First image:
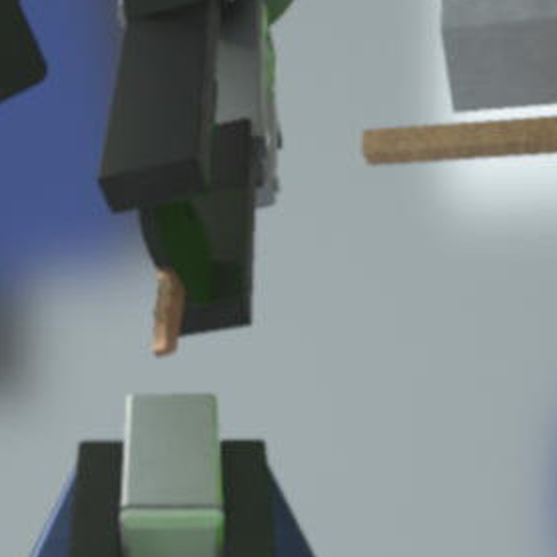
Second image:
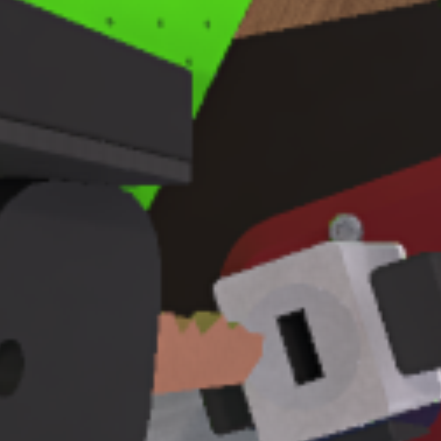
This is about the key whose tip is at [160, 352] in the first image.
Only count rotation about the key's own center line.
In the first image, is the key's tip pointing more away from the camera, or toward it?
toward

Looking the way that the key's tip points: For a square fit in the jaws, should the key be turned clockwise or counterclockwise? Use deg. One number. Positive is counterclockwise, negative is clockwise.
8

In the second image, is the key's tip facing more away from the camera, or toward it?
away

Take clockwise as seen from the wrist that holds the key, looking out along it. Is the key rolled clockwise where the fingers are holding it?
yes

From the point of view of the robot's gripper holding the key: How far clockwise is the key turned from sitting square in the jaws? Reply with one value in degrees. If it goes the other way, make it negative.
8
